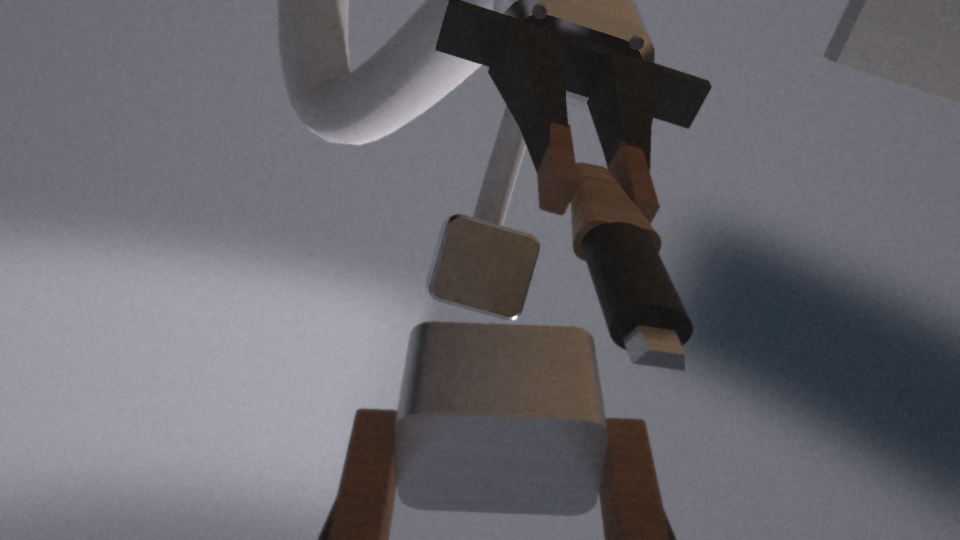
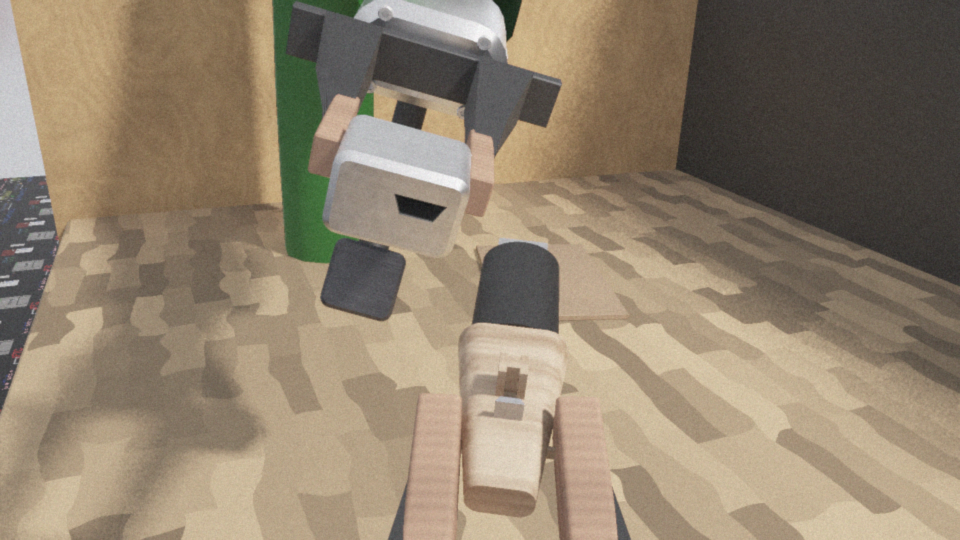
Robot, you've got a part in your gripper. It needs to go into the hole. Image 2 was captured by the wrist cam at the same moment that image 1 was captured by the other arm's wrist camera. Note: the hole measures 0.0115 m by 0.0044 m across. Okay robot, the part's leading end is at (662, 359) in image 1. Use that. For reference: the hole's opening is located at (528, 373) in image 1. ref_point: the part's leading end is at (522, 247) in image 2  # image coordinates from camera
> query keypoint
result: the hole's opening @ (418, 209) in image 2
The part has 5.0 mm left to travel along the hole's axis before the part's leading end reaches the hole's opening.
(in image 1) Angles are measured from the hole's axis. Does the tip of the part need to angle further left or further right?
Further left
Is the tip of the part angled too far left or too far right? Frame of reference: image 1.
Too far right
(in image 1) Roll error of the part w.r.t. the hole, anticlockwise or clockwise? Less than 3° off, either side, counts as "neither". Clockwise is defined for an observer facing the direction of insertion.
Anticlockwise
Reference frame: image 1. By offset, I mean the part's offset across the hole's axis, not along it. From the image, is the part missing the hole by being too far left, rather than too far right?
No
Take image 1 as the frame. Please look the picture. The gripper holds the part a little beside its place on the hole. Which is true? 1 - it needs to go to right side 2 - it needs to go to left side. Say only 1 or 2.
2
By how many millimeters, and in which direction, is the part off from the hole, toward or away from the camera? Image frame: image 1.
5.5 mm away from the camera
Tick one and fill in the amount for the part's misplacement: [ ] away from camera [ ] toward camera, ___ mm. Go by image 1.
Away from camera, 5.5 mm
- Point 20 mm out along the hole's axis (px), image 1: (525, 303)
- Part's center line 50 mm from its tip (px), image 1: (606, 217)
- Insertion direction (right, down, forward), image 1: [-0.03, 0.57, -0.82]
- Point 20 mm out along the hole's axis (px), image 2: (410, 256)
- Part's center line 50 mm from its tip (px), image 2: (509, 395)
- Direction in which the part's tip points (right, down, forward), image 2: [0.09, -0.52, 0.85]
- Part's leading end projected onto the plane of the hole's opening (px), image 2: (521, 236)
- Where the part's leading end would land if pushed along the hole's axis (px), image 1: (667, 378)
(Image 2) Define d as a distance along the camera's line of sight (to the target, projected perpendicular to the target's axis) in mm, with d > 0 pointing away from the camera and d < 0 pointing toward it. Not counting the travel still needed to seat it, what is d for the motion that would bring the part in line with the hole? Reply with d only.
-6.0
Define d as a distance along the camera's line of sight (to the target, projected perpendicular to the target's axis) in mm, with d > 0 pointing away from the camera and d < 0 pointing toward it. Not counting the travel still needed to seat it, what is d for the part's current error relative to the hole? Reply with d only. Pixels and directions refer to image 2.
6.0
